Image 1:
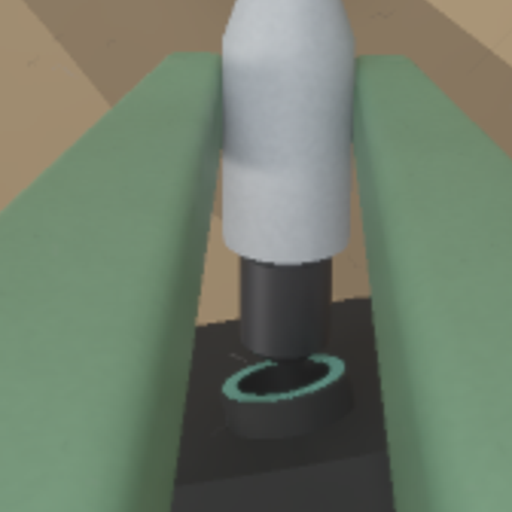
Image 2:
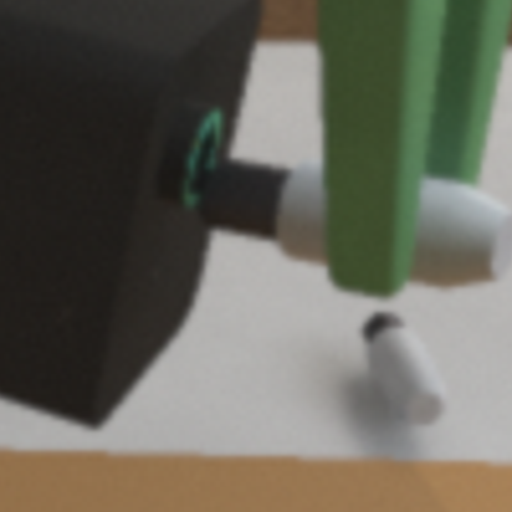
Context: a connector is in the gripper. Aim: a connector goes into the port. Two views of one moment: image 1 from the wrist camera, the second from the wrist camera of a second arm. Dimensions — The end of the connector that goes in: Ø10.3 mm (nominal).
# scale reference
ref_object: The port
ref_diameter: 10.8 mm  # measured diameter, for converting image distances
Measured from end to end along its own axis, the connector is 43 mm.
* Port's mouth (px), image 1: (283,377)
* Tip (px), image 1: (285,348)
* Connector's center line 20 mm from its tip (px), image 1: (287,186)
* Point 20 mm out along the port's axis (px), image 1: (248,206)
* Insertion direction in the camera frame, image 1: [0.19, 0.98, 0.07]
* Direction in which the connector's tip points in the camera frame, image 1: [-0.02, 0.97, 0.25]
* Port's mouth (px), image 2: (202,159)
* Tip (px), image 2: (209,191)
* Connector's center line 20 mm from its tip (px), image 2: (339,215)
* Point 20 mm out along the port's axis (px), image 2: (339,198)
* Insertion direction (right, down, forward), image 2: [-0.92, -0.32, 0.24]
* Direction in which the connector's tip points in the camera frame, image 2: [-0.84, -0.24, 0.49]
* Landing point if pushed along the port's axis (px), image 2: (195,187)
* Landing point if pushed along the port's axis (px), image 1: (288,364)

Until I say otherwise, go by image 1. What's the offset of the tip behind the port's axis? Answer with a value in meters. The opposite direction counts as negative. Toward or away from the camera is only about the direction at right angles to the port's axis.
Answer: 0.004

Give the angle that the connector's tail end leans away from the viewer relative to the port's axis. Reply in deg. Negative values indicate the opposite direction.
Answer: -12

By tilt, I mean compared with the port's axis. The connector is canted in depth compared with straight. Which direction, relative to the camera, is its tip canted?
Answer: Away from the camera

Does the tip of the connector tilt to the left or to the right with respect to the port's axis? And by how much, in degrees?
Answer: 11 deg left

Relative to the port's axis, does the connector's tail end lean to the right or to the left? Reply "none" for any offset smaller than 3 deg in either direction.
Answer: Right

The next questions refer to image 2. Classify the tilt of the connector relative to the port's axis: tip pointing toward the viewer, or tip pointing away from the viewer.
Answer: Away

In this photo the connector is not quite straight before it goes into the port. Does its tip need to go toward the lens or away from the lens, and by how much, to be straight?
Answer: Toward the lens, 15°

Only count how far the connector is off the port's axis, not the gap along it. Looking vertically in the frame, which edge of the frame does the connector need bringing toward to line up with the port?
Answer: The top edge
